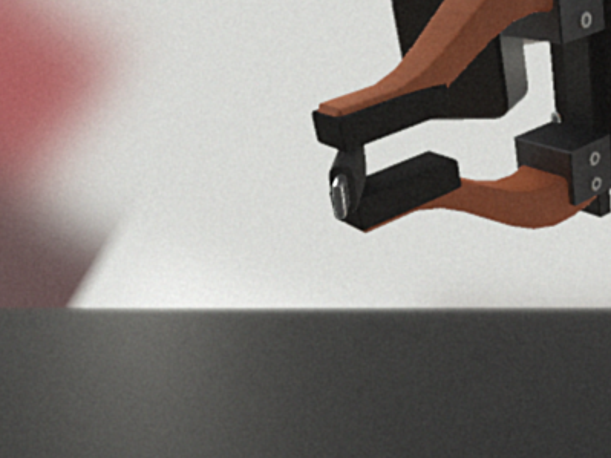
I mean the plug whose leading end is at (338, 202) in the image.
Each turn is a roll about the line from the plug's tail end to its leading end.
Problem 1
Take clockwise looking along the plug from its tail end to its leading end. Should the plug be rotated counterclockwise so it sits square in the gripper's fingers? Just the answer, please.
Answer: No
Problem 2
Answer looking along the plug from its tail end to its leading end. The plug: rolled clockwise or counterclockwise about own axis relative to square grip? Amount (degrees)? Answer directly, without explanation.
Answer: Counterclockwise, 5°
